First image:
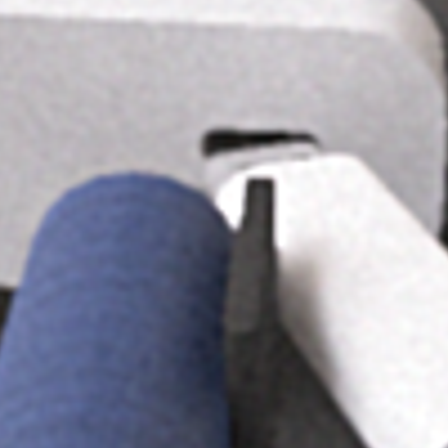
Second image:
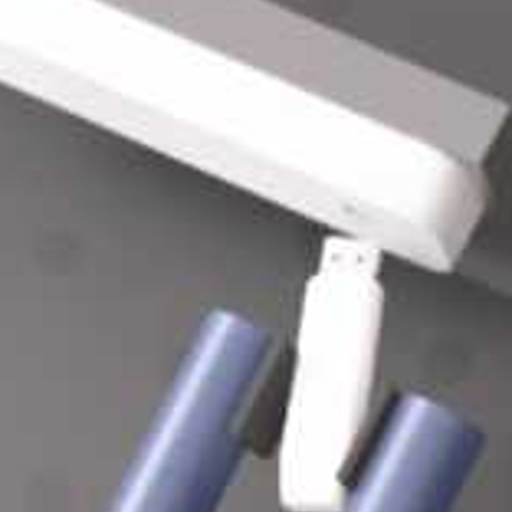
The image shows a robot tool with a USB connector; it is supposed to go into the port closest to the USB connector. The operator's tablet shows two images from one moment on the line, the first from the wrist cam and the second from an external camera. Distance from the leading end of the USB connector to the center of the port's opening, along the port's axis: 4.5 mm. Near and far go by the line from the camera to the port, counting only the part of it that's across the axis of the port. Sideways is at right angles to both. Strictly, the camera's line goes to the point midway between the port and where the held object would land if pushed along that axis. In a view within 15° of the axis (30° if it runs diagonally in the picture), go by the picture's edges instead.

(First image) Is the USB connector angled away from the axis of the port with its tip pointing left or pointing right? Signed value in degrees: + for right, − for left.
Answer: -20

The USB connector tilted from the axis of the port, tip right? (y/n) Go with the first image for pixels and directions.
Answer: no

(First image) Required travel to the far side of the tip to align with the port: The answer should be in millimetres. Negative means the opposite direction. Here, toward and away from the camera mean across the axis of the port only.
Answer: 0.8

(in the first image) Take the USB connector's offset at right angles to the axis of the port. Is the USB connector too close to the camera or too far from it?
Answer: Too close

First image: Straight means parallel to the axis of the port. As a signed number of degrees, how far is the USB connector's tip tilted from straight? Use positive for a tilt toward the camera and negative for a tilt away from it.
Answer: -5°

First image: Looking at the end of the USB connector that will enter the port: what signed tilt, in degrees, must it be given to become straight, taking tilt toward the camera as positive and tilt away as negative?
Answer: 5°

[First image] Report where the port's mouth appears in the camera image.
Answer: [259, 147]

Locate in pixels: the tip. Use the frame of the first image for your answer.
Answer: [261, 164]

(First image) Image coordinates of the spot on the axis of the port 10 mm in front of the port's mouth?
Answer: [250, 208]

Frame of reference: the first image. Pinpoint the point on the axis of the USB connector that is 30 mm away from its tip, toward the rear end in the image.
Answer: [421, 358]

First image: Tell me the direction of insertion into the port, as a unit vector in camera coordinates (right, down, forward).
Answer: [0.00, -0.37, 0.93]

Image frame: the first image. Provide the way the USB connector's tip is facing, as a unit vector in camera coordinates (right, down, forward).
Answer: [-0.36, -0.33, 0.87]

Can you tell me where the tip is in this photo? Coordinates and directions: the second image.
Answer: [353, 242]

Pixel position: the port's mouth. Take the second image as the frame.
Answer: [366, 217]

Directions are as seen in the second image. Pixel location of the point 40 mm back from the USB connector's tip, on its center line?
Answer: [315, 492]

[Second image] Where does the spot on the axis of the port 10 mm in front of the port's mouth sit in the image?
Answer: [335, 274]

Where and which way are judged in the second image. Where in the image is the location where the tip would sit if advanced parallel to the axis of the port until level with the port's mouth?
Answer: [367, 216]

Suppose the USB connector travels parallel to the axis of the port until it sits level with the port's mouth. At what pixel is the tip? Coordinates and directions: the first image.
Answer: [265, 137]

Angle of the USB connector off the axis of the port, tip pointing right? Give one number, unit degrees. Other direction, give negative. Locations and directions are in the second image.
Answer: -18

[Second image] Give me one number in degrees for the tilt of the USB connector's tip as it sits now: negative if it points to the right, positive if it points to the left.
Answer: +18°
